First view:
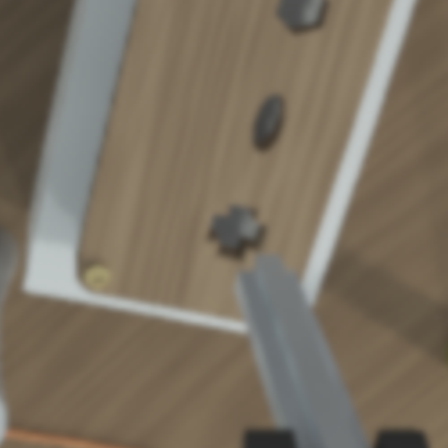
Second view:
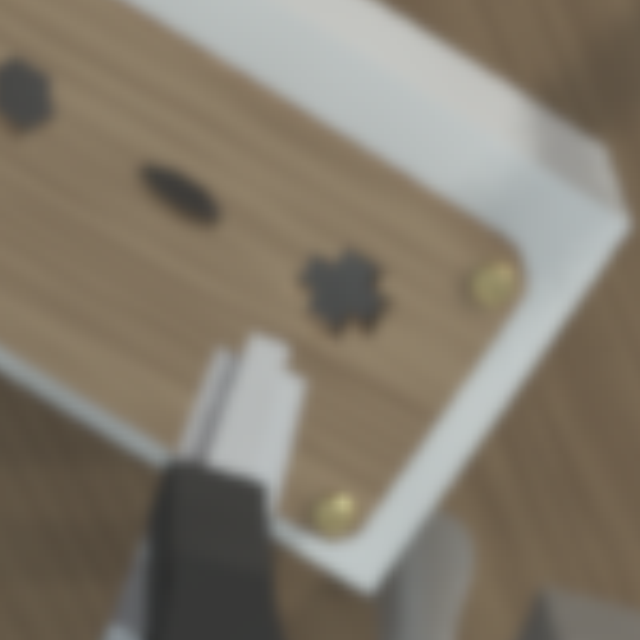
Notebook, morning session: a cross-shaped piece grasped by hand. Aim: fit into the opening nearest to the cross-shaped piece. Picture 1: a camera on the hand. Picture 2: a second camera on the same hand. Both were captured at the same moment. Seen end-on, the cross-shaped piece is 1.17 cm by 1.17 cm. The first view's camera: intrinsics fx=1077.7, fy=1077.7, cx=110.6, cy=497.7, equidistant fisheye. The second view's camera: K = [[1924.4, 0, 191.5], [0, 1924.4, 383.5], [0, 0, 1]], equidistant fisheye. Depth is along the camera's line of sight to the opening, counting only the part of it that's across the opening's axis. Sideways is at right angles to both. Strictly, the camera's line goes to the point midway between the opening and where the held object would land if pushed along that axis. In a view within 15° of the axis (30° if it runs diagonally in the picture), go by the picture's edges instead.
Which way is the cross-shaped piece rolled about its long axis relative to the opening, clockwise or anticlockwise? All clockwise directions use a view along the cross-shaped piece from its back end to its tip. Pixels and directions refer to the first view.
anticlockwise
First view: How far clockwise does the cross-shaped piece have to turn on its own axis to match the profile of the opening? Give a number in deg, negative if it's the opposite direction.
13
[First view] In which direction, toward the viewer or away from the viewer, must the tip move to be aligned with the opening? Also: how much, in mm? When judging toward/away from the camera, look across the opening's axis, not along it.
away, 7.7 mm
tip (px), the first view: (264, 280)
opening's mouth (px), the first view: (236, 232)
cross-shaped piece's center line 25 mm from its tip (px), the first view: (286, 339)
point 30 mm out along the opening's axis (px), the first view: (255, 286)
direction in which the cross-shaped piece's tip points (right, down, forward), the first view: [-0.03, -0.60, 0.80]
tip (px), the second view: (256, 380)
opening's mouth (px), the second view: (339, 296)
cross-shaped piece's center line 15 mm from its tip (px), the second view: (243, 421)
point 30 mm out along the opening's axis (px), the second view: (325, 360)
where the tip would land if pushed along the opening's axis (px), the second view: (287, 283)
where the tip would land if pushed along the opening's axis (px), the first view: (234, 201)
